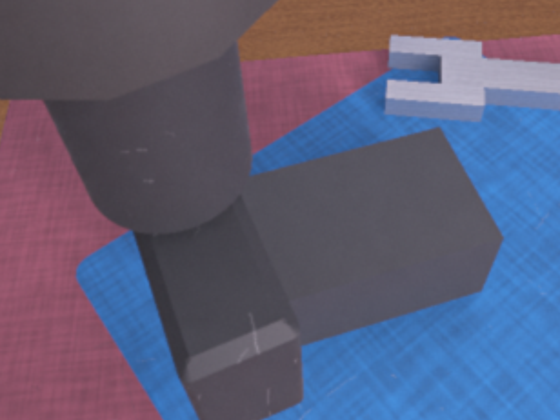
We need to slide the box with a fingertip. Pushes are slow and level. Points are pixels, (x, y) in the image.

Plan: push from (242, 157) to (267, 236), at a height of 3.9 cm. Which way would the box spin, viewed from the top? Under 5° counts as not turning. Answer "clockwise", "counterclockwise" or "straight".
counterclockwise
